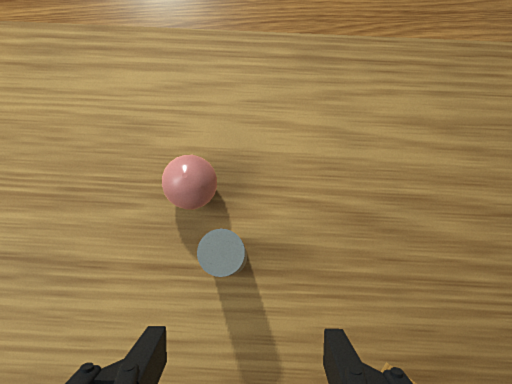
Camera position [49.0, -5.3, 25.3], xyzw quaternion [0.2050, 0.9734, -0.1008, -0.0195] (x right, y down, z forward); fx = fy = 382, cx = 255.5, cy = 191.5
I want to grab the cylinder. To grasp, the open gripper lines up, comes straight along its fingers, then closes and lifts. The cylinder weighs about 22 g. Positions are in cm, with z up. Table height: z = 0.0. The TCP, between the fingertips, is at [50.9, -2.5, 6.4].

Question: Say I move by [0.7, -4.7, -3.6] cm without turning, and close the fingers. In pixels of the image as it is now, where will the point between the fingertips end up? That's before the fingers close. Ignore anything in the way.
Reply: [204, 259]

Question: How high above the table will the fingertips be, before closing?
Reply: 2.8 cm

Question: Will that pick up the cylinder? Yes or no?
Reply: Yes
